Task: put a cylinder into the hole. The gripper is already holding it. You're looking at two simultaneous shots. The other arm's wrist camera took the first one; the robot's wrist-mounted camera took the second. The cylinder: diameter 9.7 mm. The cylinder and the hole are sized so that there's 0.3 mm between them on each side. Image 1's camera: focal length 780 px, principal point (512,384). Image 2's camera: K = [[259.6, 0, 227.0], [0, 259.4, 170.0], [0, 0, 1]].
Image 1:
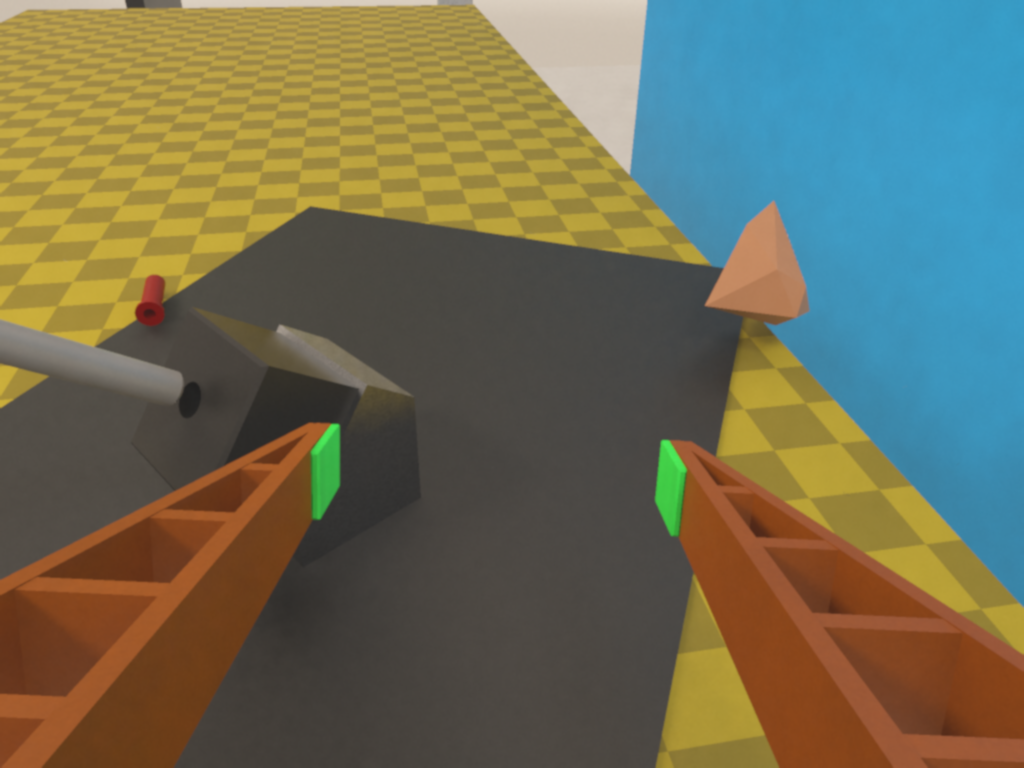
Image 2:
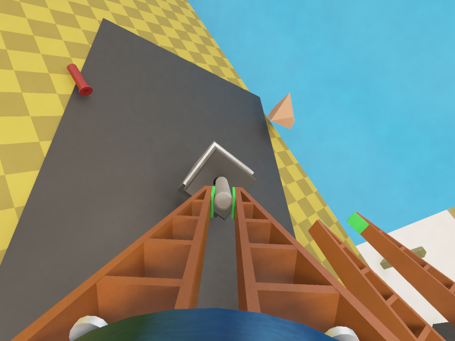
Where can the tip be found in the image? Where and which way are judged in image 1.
(175,389)

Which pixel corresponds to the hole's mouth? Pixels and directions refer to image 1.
(189,399)

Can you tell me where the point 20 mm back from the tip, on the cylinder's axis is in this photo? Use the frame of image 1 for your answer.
(101,369)

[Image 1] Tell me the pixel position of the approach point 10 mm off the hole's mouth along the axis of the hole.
(155,393)

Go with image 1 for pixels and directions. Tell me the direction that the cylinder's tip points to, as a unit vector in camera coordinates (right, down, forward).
[0.61, 0.26, 0.75]

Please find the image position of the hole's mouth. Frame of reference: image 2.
(219,183)

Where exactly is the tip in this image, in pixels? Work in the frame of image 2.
(221,182)

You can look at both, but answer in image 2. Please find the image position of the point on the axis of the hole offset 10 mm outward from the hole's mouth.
(220,185)

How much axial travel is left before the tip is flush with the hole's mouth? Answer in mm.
5.2 mm

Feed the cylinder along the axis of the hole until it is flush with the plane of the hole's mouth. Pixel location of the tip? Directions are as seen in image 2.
(221,181)

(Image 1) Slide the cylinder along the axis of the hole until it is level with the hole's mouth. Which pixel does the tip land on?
(193,393)

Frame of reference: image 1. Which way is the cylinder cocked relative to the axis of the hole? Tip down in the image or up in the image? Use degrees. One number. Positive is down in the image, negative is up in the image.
+4

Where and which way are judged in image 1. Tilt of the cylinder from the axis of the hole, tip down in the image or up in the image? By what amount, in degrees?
4° down

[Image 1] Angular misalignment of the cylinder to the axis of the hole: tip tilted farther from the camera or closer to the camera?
closer

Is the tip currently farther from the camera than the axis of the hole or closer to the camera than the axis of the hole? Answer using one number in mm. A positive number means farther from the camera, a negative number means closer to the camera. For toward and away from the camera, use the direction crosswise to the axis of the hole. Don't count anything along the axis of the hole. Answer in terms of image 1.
-0.9

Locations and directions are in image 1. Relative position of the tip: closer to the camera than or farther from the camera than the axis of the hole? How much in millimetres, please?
0.9 mm closer

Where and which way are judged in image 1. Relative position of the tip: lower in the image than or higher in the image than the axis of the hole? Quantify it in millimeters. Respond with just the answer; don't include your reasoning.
2.0 mm higher

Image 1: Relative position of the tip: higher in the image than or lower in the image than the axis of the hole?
higher
